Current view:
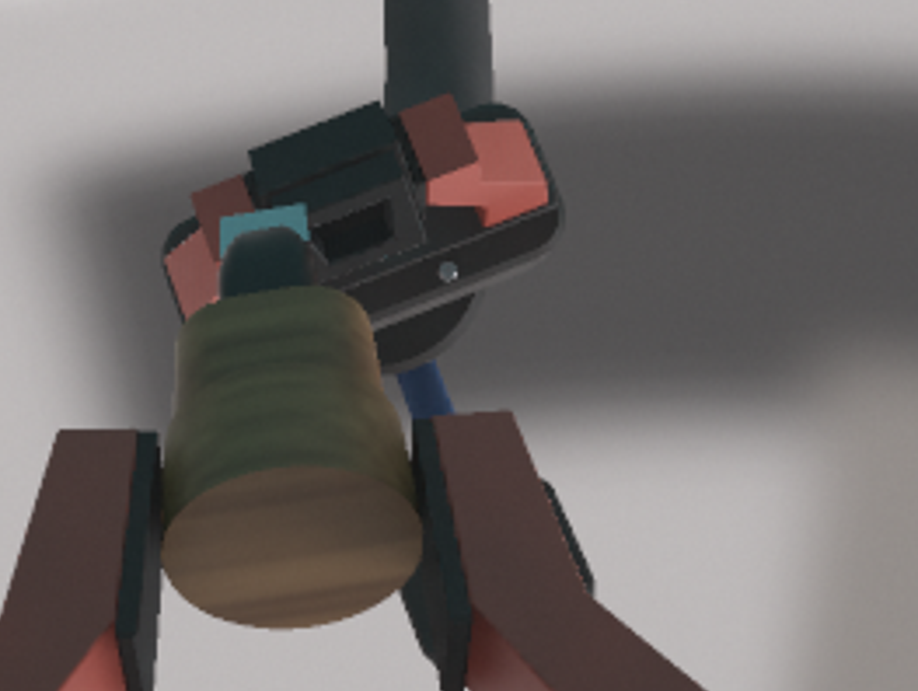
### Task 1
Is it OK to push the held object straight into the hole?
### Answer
No. Swing the held object's tail end 5 degrees right, pivoting on its tip. Roll it 10 degrees counterclockwise, as seen from its tail end. Move the held object 1.3 cm right and 0.9 cm away from the camera. Then guide it straight in.
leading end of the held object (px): (265, 226)
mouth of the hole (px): (354, 234)
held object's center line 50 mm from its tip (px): (284, 456)
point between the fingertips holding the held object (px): (286, 466)
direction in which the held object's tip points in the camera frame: [-0.05, -0.50, 0.86]
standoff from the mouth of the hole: 0.5 cm
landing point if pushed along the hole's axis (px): (261, 211)
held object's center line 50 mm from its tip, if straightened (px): (318, 446)
